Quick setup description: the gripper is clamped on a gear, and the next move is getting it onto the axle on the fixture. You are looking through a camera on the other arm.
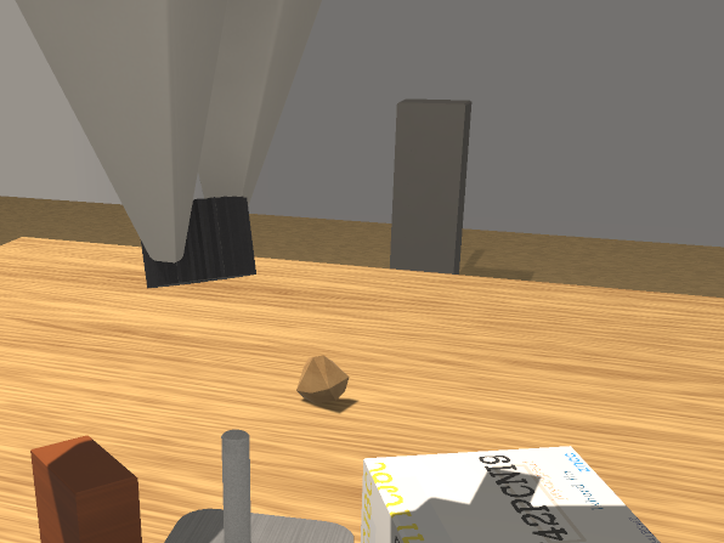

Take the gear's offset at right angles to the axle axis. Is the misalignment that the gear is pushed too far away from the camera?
No
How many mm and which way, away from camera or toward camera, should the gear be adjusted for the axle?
2.0 mm away from the camera.
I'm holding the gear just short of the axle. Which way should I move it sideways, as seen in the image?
Right.
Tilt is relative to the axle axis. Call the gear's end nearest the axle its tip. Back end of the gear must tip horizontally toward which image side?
Right
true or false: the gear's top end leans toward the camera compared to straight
false
